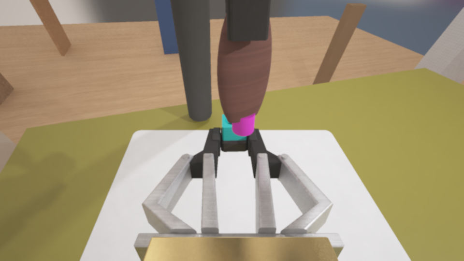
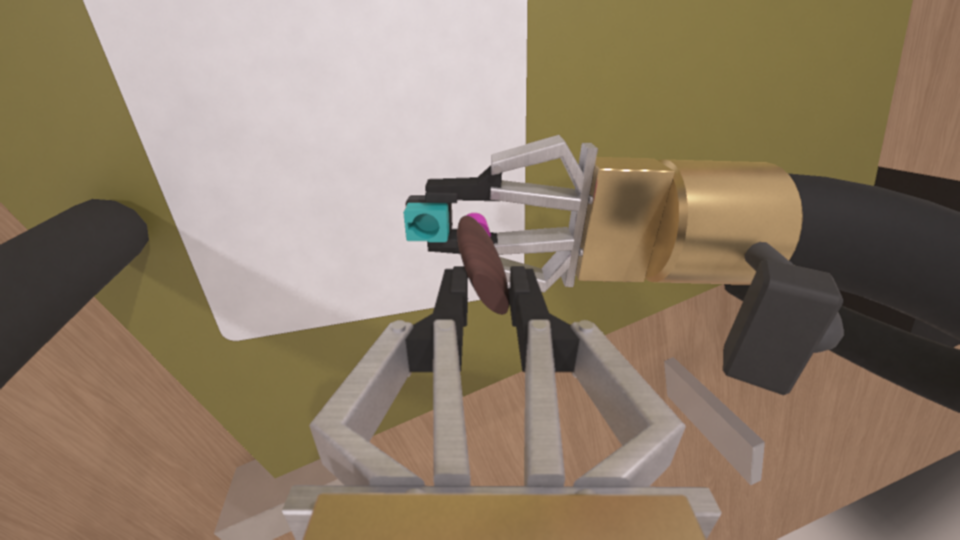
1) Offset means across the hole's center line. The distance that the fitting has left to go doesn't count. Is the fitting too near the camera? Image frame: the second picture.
Yes

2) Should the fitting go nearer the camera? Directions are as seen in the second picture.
No

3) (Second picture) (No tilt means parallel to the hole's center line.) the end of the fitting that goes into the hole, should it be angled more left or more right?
right

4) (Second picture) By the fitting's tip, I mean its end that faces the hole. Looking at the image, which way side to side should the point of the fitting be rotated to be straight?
Right

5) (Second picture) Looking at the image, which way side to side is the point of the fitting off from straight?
Left

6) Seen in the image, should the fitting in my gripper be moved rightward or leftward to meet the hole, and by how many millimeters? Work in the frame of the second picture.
Leftward, 26.4 mm

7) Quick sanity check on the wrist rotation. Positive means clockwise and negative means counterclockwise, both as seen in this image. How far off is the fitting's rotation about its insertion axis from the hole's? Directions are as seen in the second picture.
-31.8°

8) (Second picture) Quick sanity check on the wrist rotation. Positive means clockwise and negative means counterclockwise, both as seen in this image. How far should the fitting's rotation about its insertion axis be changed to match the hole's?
31.8°

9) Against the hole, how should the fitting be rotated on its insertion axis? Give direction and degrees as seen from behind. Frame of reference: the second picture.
Clockwise 31.8°
